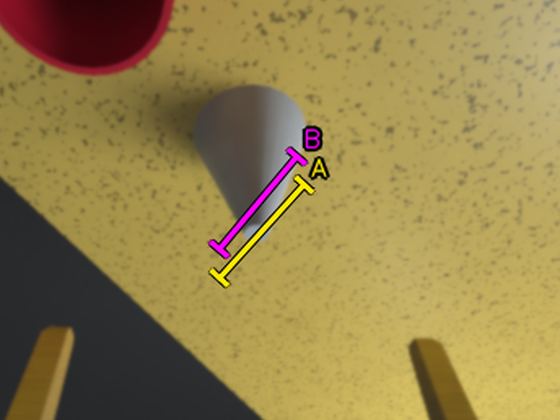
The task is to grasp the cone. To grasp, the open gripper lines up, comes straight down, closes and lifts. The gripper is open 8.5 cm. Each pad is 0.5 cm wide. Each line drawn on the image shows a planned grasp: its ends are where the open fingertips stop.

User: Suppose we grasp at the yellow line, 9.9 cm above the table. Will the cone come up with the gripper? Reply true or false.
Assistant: false
